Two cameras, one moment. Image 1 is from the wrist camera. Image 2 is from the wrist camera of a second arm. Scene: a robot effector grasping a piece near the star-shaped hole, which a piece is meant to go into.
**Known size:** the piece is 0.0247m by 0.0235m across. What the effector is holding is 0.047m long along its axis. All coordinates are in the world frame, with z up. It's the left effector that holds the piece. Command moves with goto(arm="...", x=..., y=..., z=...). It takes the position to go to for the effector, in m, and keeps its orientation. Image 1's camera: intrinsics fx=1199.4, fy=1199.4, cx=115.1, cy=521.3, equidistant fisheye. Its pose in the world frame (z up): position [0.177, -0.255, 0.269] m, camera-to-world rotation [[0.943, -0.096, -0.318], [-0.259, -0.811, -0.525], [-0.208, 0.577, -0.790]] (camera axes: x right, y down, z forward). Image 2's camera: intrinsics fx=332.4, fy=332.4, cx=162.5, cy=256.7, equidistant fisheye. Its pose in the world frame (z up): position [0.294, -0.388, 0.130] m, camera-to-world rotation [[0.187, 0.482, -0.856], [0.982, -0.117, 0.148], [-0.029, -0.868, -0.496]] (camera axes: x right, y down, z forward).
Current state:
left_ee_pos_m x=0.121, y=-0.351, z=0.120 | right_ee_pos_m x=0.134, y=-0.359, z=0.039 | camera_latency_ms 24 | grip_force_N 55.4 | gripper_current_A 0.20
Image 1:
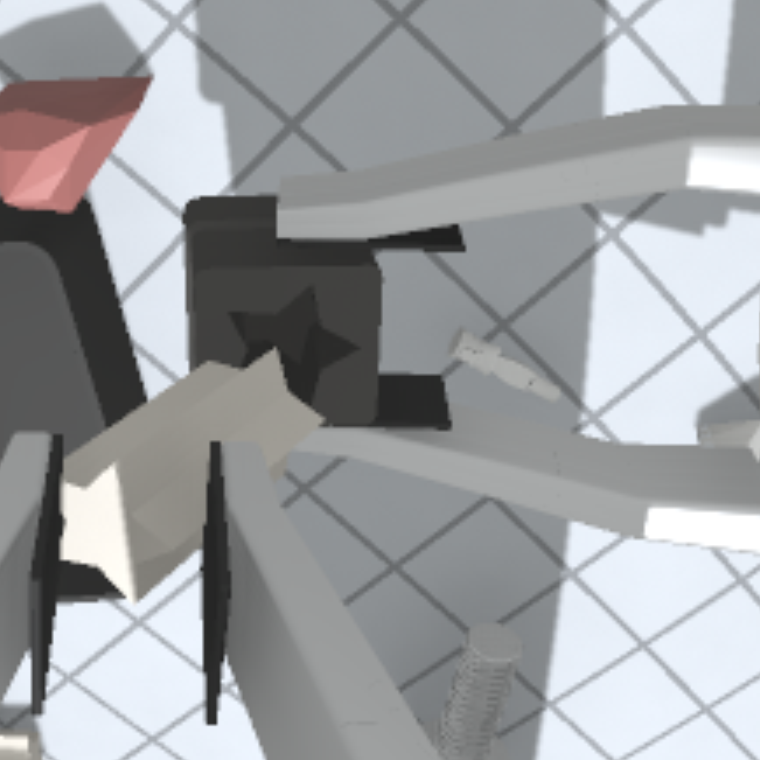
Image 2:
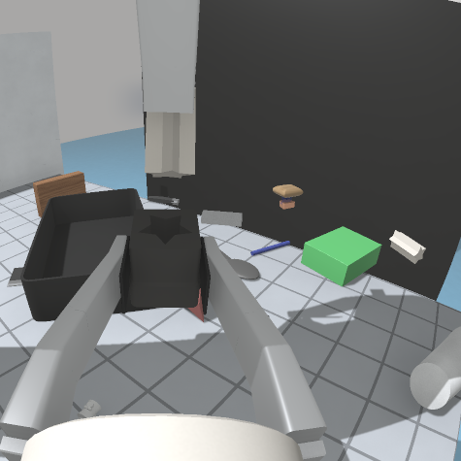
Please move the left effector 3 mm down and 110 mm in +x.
goto(arm="left", x=0.231, y=-0.351, z=0.117)

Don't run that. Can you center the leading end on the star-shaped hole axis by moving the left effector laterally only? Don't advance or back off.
goto(arm="left", x=0.128, y=-0.354, z=0.119)
